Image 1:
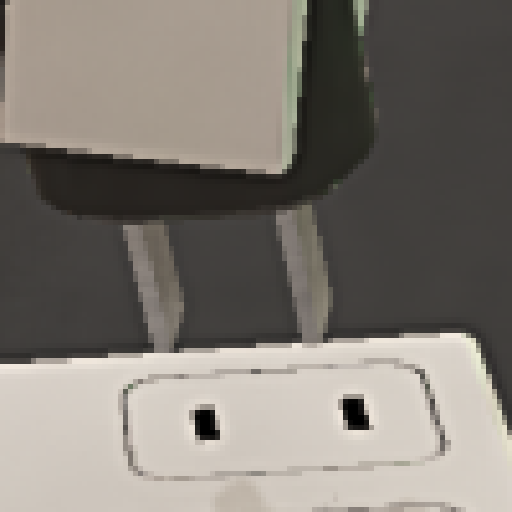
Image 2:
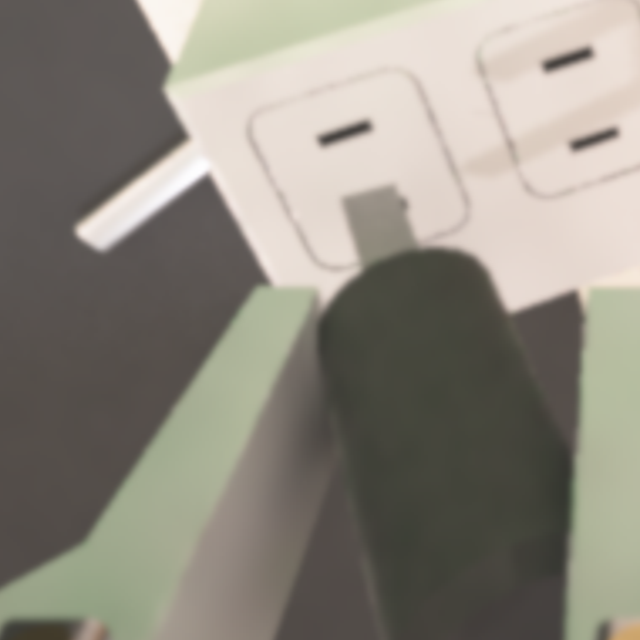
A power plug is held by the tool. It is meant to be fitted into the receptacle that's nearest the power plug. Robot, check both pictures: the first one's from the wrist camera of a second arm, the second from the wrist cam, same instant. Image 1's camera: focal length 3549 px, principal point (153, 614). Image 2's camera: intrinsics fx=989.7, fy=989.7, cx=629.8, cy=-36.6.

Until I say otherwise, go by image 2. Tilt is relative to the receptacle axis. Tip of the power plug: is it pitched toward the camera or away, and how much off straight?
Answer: Toward, 4°
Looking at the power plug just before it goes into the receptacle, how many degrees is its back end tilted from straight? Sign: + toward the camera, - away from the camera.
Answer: -4°
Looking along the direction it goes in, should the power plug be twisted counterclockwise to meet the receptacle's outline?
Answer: Yes.
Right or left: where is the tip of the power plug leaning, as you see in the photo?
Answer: left
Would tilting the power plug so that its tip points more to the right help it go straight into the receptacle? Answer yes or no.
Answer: yes
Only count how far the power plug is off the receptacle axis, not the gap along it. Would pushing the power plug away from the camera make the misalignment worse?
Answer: Yes
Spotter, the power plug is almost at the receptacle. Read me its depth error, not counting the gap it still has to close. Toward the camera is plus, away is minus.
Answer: -2.5 mm
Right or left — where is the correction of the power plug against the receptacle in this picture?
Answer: Left
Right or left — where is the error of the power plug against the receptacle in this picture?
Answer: Right
